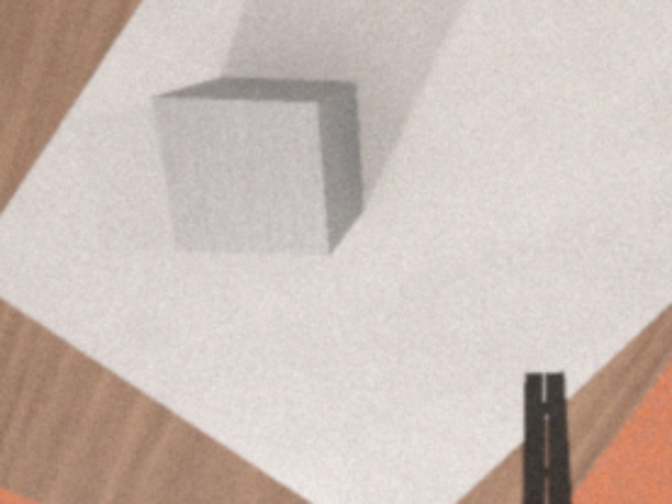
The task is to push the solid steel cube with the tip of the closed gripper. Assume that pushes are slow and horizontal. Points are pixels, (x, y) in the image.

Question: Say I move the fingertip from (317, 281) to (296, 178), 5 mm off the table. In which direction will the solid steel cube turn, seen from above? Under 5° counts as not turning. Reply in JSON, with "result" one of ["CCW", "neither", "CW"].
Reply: {"result": "neither"}
